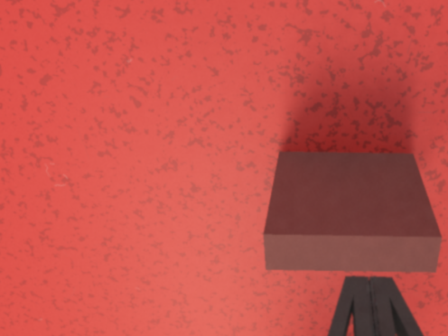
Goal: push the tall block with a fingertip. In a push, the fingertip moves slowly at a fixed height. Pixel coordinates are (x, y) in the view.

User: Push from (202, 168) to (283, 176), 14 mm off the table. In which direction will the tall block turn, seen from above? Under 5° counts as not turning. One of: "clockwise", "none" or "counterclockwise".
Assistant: none
